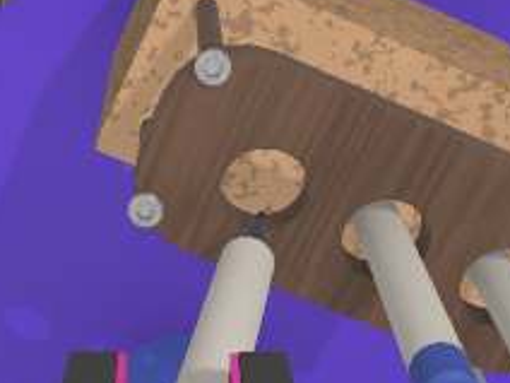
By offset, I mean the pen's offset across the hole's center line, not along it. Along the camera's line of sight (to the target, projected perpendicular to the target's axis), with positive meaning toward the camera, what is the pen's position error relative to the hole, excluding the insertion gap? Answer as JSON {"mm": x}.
{"mm": -3.1}
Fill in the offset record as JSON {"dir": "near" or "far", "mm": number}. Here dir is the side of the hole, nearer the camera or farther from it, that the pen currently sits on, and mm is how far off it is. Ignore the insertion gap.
{"dir": "far", "mm": 3.1}
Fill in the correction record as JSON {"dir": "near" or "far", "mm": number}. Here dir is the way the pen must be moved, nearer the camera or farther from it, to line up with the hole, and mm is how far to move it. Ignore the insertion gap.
{"dir": "near", "mm": 3.1}
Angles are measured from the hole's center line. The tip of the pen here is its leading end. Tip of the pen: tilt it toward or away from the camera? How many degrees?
Toward, 2°
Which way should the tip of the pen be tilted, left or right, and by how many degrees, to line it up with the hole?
Left, 11 degrees
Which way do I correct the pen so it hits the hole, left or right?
right
